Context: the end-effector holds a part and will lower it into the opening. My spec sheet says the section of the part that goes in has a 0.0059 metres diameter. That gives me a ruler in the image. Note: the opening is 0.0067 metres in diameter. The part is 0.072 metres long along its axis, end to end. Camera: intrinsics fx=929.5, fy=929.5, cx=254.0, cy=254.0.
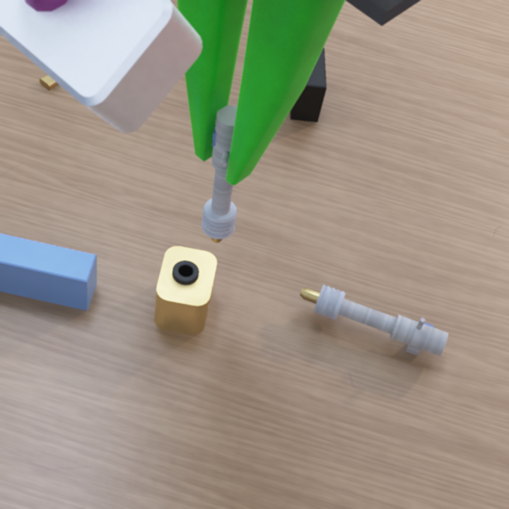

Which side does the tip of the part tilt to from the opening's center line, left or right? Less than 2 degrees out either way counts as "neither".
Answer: neither

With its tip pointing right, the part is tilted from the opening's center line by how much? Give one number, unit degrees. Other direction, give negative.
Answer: 1

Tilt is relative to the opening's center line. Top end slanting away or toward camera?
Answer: away

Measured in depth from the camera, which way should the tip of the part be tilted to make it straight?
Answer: Away from the camera
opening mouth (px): [185, 270]
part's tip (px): [216, 239]
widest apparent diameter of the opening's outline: 15 px
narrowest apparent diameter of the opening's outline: 12 px
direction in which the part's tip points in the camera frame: [-0.11, 0.64, 0.76]

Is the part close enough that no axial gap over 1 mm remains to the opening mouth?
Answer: no
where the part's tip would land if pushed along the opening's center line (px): [210, 273]
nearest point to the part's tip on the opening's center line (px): [190, 237]
